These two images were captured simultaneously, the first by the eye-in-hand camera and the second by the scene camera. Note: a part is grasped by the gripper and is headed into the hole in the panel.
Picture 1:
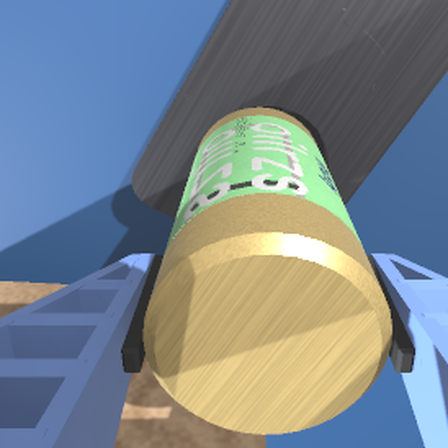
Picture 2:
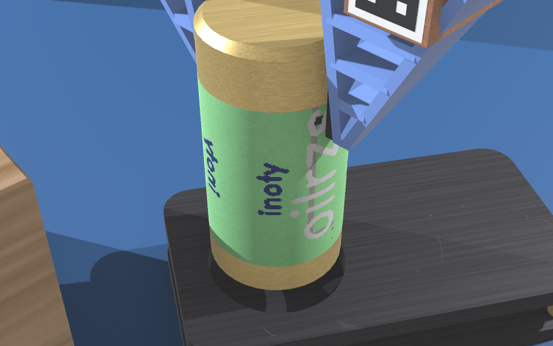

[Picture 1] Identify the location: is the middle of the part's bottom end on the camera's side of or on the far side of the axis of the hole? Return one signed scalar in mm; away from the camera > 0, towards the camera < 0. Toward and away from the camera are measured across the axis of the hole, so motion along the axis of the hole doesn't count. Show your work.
Picture 1: leading end at (257, 165), hole at (265, 168)
Picture 2: leading end at (275, 245), hole at (277, 258)
Let g be the gap along the axis, d the offset away from picture 1's camera, and s the offset to the right in picture 1
s ≈ -2.0 mm
In picture 1 it looks -1.2 mm out along the axis: 0.37 g + 0.93 d + 0.02 s = -1.2
In picture 2 it looks 3.3 mm out along the axis: 0.67 g - 0.63 d - 0.4 s = 3.3
Solving: g = 1.9 mm, d = -2.0 mm
=> -2.0

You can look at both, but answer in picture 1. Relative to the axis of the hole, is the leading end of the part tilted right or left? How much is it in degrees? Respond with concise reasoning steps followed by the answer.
Leading end at (257, 165)
50 mm back along its center line: (263, 264)
If it were straight, that would be at (273, 264)
The difference has a component of 10.1 px left
At about 5.48 px/mm, that's 10.1 / 5.48 = 1.8 mm
Its back end leans asin(1.8 / 50) = 2° that way, so its leading end points right
=> 2 deg right
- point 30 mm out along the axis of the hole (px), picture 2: (280, 175)
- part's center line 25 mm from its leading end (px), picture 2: (275, 176)
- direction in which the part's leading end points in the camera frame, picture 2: [0.00, 0.77, 0.64]
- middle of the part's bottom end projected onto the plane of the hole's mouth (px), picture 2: (275, 250)
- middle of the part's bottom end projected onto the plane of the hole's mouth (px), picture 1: (257, 163)
